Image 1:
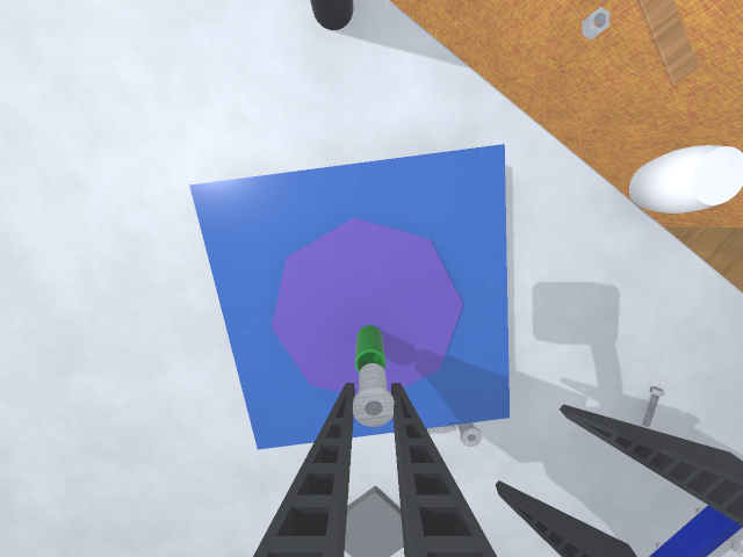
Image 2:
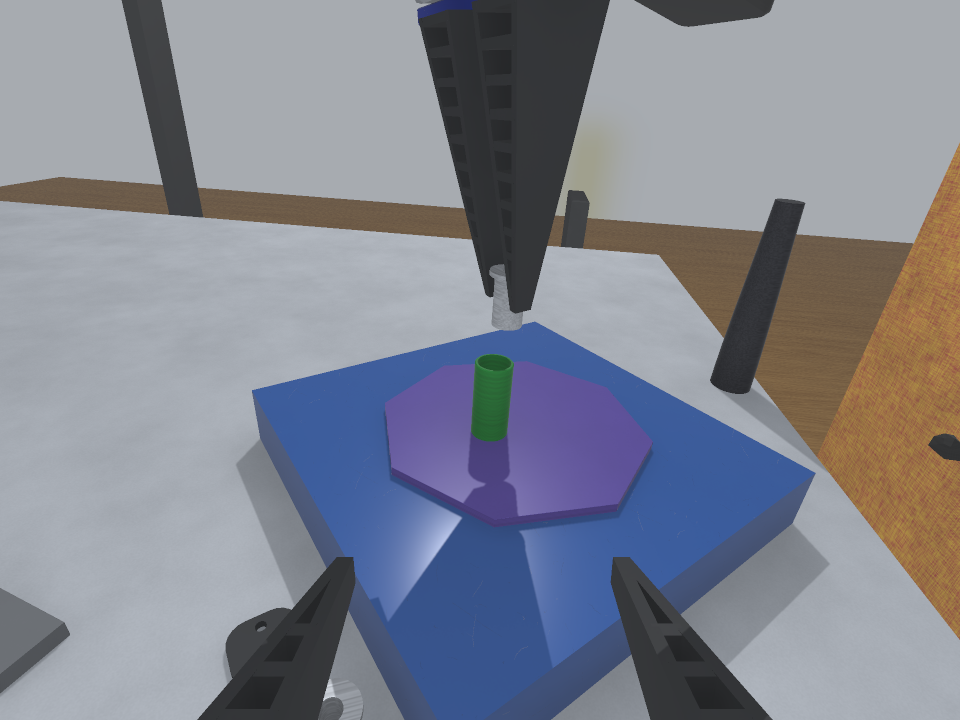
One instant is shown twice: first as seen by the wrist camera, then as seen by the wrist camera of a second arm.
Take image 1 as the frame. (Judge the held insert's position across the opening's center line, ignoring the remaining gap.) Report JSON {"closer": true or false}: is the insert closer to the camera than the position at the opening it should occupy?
{"closer": true}
